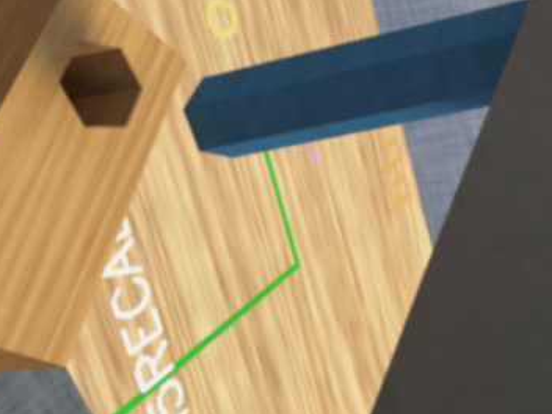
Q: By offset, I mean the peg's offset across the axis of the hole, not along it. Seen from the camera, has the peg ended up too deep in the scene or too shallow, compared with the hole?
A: Too shallow

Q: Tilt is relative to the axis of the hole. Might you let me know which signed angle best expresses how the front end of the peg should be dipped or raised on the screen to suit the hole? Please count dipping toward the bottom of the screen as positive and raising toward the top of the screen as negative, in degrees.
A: -3°

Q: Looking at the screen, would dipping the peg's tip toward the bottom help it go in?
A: No

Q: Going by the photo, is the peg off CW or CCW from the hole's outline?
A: It's off 11° CW.

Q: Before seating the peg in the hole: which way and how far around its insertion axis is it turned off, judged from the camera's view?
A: clockwise 11°

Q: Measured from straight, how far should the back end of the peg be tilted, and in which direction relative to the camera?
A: 4°, away from the camera

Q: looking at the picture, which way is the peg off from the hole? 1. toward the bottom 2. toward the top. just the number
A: 1
